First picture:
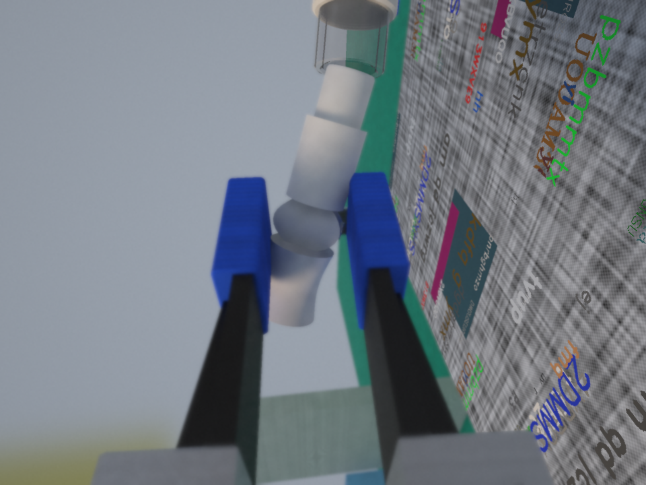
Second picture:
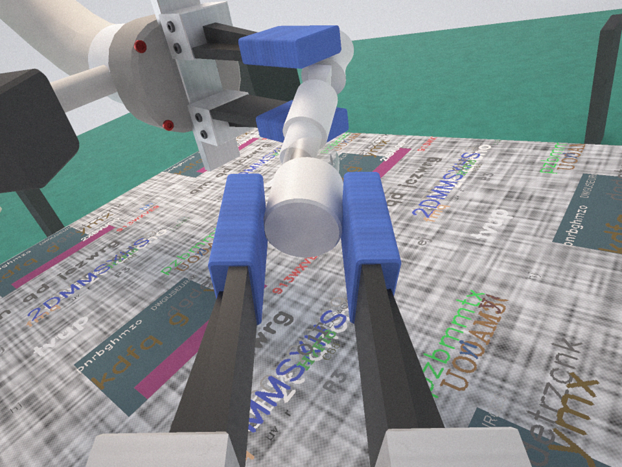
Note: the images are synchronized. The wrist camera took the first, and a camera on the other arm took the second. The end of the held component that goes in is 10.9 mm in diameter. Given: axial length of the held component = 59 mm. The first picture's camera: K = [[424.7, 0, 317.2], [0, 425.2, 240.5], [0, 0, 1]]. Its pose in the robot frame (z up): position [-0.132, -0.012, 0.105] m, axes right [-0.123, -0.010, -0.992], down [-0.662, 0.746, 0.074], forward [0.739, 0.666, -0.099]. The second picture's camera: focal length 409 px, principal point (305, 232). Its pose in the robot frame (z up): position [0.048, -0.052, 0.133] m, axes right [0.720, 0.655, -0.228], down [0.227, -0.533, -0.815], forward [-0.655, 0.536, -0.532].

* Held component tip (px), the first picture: (351, 71)
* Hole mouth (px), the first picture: (348, 71)
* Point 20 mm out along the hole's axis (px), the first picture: (340, 159)
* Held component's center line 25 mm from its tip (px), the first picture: (320, 181)
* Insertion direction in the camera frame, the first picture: [0.09, -0.99, -0.11]
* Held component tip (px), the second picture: (296, 160)
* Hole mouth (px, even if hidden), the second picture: (311, 160)
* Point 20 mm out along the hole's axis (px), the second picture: (316, 127)
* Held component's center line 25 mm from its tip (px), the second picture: (313, 107)
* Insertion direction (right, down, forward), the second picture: [-0.09, 0.68, -0.73]
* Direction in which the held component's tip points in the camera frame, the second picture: [-0.22, 0.80, -0.55]
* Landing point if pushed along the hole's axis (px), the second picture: (296, 163)
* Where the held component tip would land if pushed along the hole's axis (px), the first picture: (352, 65)
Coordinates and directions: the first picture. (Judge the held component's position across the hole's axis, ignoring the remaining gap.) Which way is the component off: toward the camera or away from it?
Toward the camera, 4.7 mm.
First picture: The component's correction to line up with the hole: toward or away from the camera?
Away
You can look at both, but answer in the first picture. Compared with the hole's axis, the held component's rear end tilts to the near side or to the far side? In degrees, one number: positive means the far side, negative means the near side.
9
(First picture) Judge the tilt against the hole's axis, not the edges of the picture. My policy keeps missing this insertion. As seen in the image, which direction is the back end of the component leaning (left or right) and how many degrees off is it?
Left, 11 degrees
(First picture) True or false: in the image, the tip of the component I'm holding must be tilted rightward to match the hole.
False
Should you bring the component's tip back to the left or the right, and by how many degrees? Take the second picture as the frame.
The right, 6°
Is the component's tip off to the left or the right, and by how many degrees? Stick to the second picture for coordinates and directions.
The left, 6°
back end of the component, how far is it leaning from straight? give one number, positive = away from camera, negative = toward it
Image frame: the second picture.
-13°
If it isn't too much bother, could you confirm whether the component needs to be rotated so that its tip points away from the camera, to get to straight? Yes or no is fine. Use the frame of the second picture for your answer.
No
